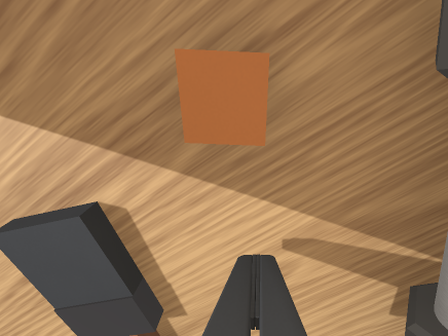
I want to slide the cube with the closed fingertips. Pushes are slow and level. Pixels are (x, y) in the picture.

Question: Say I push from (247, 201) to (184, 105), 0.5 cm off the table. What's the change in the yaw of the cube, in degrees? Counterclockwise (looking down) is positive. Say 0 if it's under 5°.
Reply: -30

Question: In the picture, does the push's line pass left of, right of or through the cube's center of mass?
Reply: Left of it

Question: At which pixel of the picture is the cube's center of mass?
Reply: (228, 96)

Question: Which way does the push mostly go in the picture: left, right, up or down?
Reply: up
